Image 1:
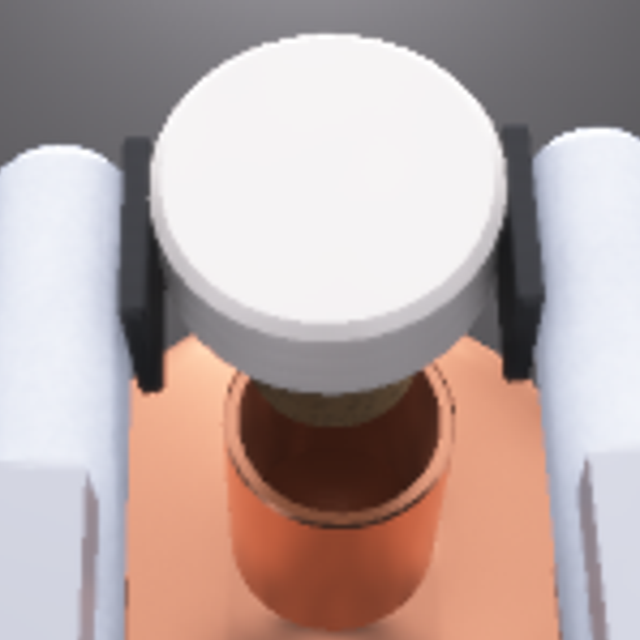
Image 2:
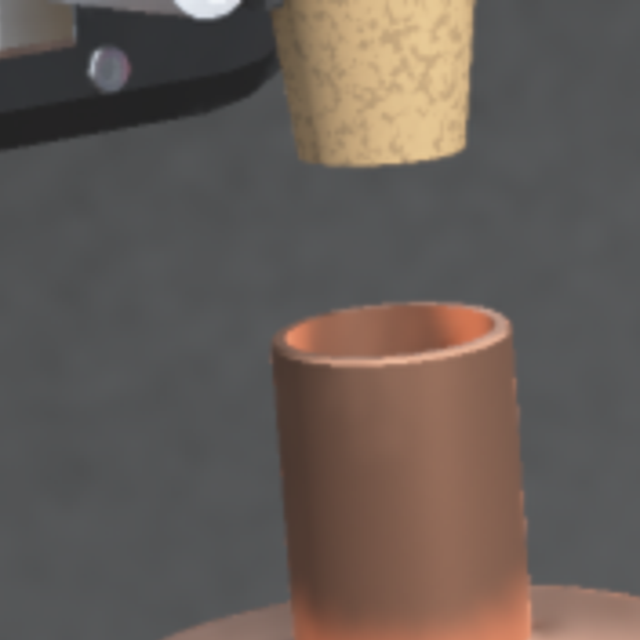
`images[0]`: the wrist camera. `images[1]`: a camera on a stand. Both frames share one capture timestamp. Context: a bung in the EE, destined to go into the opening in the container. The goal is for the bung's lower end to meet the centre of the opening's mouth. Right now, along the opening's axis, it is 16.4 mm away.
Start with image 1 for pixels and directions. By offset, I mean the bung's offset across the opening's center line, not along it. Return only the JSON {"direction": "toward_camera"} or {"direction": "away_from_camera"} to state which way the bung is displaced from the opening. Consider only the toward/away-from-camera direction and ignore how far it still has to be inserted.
{"direction": "toward_camera"}
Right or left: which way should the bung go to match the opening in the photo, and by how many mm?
Right, 1.0 mm
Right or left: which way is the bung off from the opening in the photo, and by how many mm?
Left, 1.0 mm
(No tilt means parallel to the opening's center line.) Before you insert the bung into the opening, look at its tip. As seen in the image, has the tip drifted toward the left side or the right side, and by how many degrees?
The right side, 2 degrees
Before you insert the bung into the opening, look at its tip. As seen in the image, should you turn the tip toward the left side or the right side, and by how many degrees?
The left side, 2 degrees
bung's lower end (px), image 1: (332, 346)
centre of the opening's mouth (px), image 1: (339, 418)
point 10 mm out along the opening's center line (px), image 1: (342, 371)
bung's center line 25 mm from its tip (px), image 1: (328, 204)
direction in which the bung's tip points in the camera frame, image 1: [0.03, 0.50, 0.87]
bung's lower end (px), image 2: (381, 151)
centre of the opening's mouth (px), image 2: (390, 330)
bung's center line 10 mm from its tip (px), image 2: (374, 40)
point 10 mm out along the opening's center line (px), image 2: (383, 223)
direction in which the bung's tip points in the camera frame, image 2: [0.06, 0.95, 0.31]
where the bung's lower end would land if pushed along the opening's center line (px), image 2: (394, 327)
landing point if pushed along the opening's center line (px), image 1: (328, 425)
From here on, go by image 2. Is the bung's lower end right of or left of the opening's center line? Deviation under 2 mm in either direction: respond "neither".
neither
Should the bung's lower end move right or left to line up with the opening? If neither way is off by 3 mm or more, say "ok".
ok
